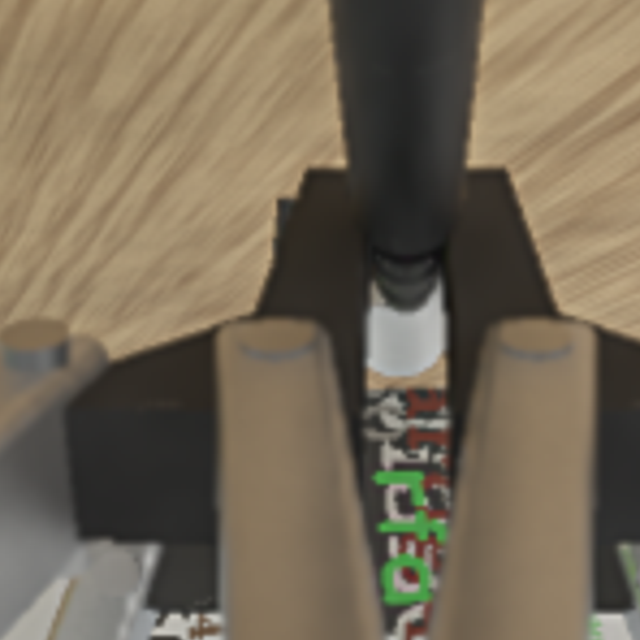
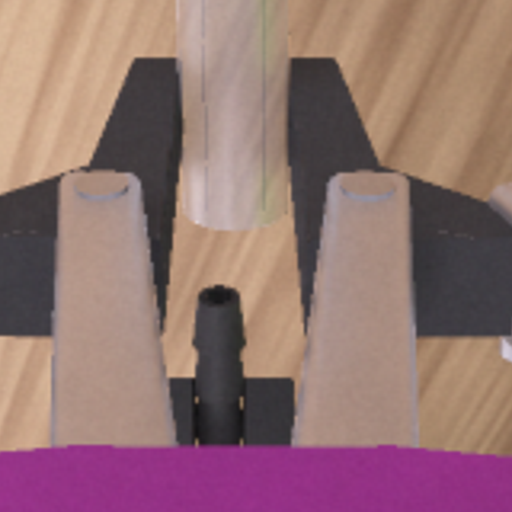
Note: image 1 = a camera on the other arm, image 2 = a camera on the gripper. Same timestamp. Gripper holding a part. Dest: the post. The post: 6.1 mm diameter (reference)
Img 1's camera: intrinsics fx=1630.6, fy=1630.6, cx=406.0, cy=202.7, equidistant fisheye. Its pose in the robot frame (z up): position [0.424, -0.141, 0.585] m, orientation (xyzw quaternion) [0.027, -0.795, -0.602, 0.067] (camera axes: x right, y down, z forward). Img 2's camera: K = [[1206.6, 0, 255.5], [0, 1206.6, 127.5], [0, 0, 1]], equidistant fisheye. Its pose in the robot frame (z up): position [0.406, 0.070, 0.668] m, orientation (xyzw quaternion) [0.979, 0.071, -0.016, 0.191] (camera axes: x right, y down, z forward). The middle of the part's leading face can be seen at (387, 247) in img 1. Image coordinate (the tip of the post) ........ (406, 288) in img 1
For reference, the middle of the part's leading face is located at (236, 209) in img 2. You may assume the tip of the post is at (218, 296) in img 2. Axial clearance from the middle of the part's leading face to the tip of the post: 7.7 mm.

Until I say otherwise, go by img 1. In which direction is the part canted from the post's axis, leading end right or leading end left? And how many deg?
Left, 1°
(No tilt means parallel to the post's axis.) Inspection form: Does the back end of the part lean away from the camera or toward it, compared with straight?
The back end leans 3° away from the camera.
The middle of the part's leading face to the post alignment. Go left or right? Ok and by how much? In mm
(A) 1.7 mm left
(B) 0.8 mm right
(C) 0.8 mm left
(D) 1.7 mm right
D
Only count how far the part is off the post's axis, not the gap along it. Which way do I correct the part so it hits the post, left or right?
right
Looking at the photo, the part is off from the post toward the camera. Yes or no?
No
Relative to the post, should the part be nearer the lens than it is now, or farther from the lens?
Nearer
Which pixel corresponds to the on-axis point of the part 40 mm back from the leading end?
(397, 318)
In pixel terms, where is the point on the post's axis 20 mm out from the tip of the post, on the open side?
(406, 336)
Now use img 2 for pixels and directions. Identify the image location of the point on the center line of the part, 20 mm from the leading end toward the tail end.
(233, 38)
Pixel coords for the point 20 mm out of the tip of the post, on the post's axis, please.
(218, 131)
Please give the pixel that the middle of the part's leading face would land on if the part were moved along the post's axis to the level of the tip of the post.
(235, 268)
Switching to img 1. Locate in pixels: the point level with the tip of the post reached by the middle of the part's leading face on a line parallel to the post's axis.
(386, 225)
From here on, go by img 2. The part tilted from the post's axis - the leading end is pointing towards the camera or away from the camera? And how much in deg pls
Towards, 4°
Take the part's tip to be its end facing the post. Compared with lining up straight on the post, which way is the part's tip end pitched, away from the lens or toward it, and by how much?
Toward the lens, 4°
